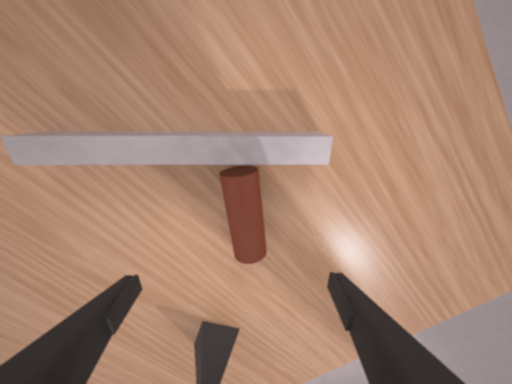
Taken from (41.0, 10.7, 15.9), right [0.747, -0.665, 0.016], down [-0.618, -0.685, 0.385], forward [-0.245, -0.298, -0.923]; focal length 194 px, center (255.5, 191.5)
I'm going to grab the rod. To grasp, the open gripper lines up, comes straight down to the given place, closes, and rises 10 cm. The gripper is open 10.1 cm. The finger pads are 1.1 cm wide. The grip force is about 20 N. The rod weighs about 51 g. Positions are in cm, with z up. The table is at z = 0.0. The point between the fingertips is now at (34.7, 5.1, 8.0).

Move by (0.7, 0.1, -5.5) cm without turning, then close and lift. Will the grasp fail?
Yes.

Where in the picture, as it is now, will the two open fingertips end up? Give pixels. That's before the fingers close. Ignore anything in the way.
(182, 219) and (309, 218)

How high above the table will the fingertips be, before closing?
2.5 cm

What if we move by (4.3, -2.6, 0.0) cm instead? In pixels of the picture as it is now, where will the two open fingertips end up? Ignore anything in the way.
(232, 267) and (423, 264)

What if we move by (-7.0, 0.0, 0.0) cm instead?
(73, 337) and (235, 335)

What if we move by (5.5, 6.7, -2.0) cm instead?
(113, 105) and (331, 106)
